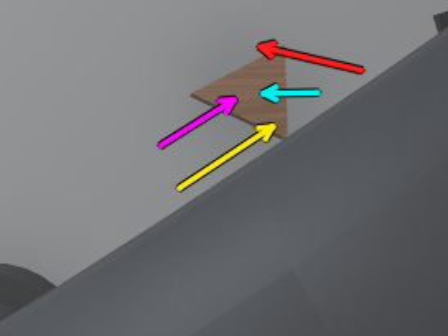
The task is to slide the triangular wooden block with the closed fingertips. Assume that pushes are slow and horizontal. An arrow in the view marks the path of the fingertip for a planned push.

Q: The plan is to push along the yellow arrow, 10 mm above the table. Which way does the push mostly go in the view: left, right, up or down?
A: right

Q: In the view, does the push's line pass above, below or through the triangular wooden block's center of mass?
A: Below it

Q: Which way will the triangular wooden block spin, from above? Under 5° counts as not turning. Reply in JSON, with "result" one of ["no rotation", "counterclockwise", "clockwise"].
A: {"result": "counterclockwise"}
